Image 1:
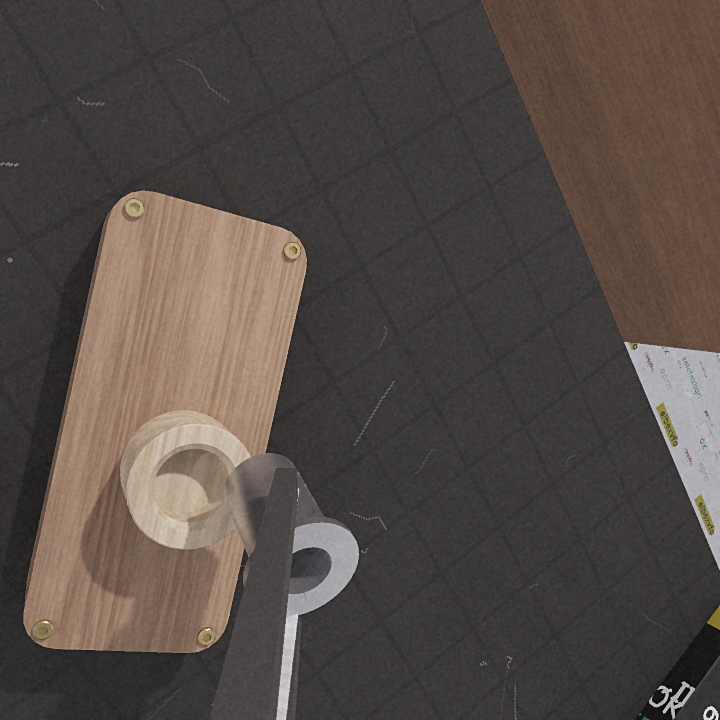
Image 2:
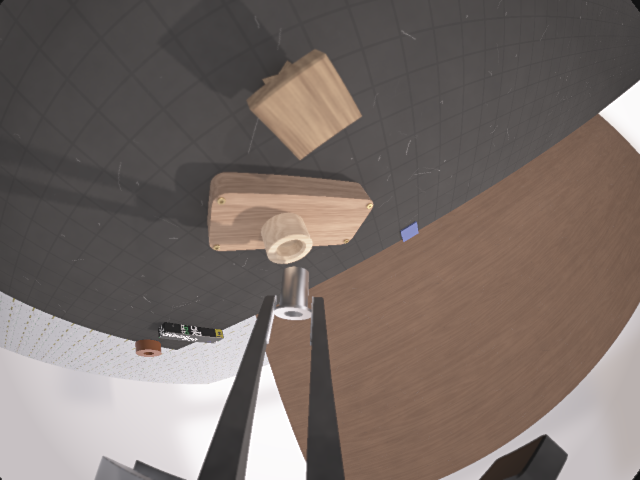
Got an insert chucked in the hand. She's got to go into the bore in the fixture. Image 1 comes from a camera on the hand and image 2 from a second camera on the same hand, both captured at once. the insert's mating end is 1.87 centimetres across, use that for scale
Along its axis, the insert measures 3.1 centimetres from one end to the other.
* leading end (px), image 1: (261,485)
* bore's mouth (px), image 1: (193,487)
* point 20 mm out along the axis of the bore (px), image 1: (209,511)
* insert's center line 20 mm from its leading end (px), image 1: (287,538)
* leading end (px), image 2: (295,273)
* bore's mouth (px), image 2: (290,250)
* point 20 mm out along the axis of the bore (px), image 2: (299,275)
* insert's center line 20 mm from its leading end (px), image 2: (294,299)
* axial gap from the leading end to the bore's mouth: 10.2 mm
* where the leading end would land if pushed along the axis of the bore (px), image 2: (291,261)
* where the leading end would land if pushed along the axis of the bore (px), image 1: (251,474)
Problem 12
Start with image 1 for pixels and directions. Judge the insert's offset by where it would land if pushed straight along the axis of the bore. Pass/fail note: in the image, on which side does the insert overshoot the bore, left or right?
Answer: Right
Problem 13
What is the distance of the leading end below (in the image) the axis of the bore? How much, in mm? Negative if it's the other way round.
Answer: -1.7
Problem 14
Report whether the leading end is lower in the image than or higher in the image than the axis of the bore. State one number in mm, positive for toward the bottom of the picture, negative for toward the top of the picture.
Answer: -1.7
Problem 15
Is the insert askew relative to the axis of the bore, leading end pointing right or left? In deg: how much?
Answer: 2.7° left
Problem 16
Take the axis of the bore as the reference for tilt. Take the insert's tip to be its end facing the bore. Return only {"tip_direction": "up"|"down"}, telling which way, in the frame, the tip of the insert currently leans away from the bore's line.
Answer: {"tip_direction": "up"}
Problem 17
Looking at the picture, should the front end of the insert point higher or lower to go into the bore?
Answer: lower
